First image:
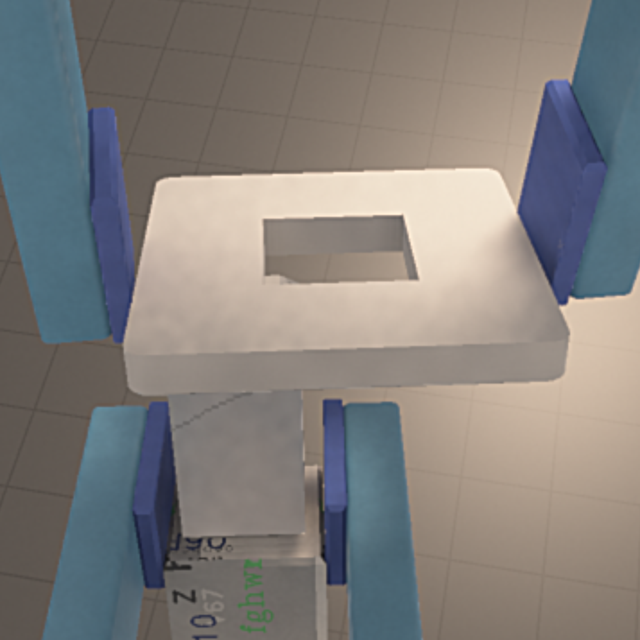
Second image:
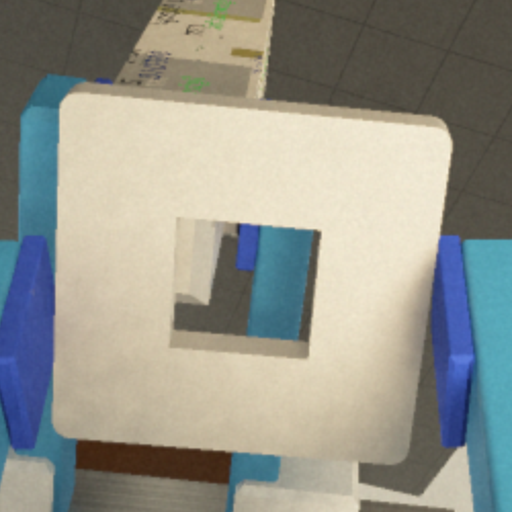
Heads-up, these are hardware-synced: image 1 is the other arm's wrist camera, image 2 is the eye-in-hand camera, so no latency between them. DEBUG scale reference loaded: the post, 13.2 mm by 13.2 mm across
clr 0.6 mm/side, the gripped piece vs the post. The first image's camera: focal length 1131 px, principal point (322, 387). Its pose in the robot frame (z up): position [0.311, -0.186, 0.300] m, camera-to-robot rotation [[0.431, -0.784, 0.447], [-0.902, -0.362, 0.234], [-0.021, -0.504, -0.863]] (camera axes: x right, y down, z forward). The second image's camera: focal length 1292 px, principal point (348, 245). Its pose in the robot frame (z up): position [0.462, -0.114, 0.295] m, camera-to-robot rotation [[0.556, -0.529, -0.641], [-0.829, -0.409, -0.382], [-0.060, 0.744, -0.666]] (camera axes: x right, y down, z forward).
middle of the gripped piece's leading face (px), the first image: (337, 286)
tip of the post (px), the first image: (233, 297)
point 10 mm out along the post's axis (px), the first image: (227, 205)
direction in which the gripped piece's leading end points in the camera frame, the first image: [0.01, 0.84, 0.55]
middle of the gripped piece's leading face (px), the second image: (246, 273)
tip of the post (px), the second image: (148, 249)
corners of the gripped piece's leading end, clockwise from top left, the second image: (68, 79), (450, 117), (404, 446), (59, 417)
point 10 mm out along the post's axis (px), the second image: (135, 288)
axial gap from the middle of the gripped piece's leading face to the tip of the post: 0.002 m
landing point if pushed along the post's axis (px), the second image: (247, 268)
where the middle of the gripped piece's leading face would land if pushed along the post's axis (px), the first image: (337, 299)
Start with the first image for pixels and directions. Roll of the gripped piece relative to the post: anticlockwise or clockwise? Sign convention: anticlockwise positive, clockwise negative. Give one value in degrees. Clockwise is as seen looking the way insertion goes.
1.0
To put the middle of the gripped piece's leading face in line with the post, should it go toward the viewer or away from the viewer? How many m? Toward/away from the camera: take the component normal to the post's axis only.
away, 0.001 m
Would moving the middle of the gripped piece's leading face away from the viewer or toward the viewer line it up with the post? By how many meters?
away, 0.001 m
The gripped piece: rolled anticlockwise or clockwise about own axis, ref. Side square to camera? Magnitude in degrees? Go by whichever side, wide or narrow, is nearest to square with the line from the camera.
anticlockwise, 2.8°
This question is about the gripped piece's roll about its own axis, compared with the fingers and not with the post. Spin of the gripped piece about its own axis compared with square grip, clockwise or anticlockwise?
clockwise
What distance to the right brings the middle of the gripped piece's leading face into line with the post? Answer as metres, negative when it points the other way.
-0.010
